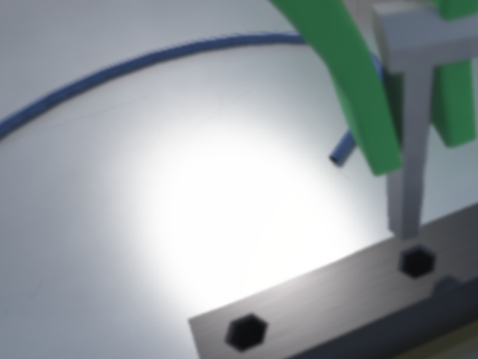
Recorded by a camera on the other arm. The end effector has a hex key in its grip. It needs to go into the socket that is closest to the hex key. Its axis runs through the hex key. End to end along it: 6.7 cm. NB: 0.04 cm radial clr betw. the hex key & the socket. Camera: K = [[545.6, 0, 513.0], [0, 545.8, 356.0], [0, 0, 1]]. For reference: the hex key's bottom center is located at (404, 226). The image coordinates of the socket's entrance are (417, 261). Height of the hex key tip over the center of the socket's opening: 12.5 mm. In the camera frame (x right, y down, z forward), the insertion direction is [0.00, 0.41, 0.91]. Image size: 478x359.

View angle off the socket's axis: 35°
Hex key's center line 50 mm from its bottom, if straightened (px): (351, 45)

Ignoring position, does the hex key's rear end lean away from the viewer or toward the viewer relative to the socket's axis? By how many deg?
Toward, 14°

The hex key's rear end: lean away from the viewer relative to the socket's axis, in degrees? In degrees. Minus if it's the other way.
-14

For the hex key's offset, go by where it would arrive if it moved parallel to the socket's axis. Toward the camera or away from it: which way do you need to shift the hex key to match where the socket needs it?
Toward

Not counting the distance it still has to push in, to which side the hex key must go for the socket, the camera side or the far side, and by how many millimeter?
To the camera side, 2.7 mm.
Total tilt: 16°
